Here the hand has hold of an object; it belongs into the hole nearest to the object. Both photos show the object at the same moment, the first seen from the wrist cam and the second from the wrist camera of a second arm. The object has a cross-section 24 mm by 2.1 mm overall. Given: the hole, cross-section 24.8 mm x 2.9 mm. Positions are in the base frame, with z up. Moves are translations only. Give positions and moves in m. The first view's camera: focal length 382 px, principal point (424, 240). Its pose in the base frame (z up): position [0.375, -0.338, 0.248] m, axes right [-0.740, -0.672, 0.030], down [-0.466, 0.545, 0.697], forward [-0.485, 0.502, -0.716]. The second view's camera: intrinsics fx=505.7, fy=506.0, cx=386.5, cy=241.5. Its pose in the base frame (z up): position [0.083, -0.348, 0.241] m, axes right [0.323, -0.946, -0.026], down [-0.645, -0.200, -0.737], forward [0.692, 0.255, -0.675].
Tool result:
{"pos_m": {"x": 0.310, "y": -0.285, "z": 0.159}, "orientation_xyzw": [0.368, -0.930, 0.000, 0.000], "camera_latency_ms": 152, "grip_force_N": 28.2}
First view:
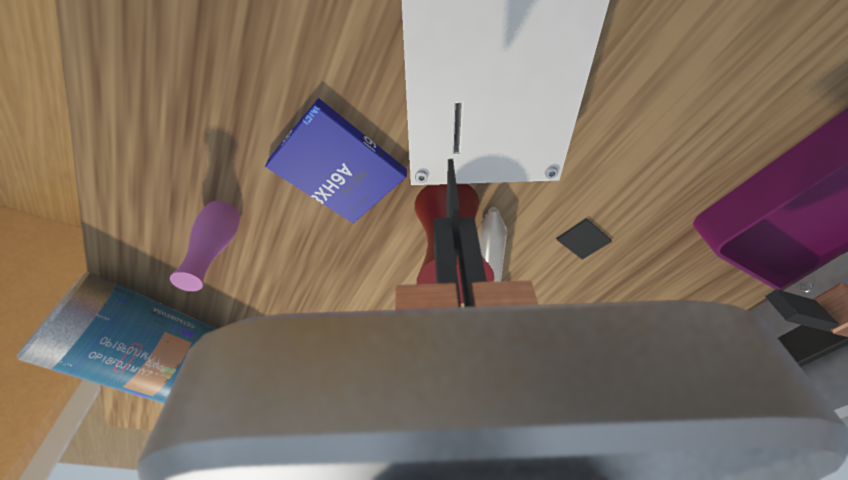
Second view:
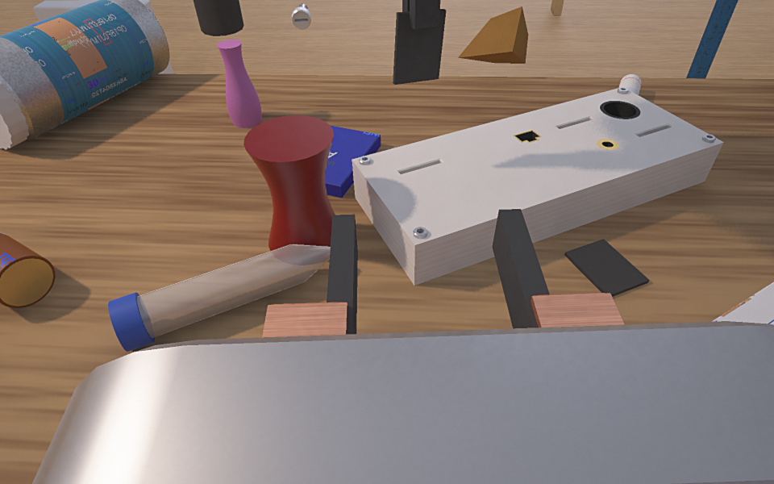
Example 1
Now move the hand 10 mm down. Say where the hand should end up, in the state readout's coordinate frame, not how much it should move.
{"x": 0.310, "y": -0.285, "z": 0.149}

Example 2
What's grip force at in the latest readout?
28.2 N

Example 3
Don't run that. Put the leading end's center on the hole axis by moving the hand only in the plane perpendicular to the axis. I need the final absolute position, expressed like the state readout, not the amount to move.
{"x": 0.305, "y": -0.290, "z": 0.159}
